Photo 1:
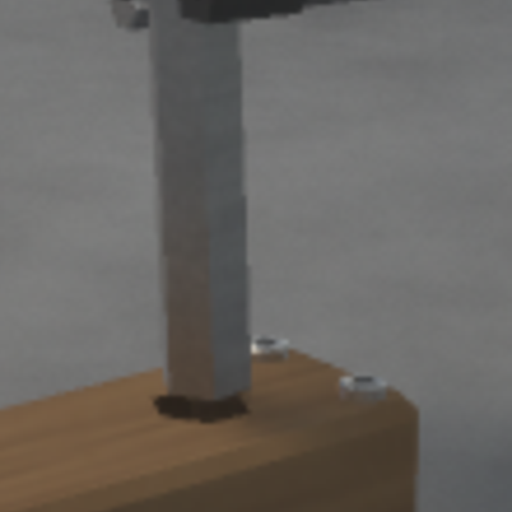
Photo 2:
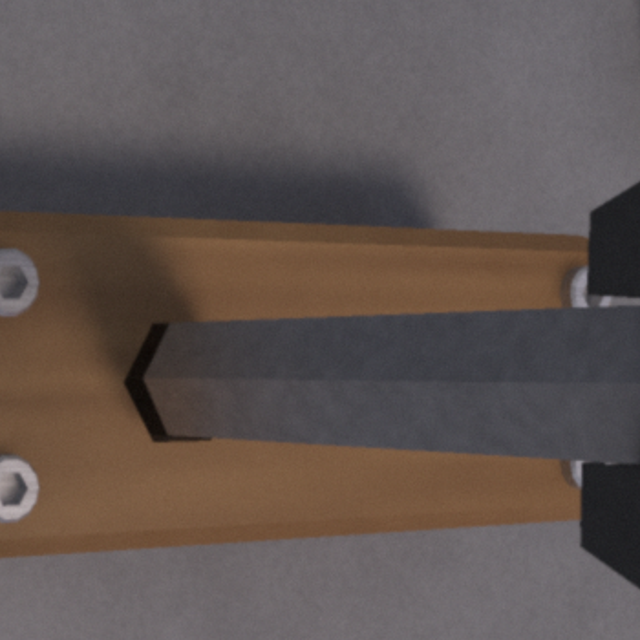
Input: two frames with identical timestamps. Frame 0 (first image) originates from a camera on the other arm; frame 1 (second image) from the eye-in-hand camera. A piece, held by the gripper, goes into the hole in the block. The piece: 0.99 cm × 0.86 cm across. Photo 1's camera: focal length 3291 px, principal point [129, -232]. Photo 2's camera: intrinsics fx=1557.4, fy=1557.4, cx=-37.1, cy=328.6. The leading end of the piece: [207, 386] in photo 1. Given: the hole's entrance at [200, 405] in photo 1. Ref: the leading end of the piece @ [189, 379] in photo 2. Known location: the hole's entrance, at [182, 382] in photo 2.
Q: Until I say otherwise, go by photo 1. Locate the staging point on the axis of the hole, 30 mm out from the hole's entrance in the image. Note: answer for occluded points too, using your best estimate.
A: [208, 124]

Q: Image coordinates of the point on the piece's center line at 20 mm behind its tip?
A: [200, 204]

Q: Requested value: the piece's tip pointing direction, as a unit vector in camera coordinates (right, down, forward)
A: [0.04, 0.97, 0.22]

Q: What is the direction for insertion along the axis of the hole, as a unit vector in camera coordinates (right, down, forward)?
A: [-0.02, 0.99, 0.16]

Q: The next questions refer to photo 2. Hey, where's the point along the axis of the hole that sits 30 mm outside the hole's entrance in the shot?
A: [455, 394]

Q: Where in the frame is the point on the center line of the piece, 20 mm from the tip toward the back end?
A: [382, 382]

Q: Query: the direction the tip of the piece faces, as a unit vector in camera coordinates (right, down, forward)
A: [-0.51, 0.02, 0.86]

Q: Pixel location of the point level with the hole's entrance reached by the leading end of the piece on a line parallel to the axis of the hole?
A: [175, 379]

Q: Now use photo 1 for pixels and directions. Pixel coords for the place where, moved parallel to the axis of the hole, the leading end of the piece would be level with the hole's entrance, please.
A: [206, 405]

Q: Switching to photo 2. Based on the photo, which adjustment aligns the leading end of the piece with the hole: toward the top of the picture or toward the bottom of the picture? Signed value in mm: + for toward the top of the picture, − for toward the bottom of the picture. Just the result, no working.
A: -0.2

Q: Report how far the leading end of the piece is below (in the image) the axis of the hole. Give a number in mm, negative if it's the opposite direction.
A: -0.2

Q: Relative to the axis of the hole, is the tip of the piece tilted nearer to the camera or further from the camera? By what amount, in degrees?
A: 5° nearer

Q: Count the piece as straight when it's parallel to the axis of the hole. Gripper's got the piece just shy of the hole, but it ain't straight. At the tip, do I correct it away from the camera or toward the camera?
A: Away

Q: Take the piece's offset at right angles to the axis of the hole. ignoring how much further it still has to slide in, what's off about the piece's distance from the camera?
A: it's too close

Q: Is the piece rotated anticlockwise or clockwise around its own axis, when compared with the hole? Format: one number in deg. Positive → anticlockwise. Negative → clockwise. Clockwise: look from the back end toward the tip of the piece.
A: -2

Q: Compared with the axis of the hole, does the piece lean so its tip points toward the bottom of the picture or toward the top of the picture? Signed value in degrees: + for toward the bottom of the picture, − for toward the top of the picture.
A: 1

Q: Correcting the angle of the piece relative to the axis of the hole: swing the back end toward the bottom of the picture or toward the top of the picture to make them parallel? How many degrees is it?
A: 1° down
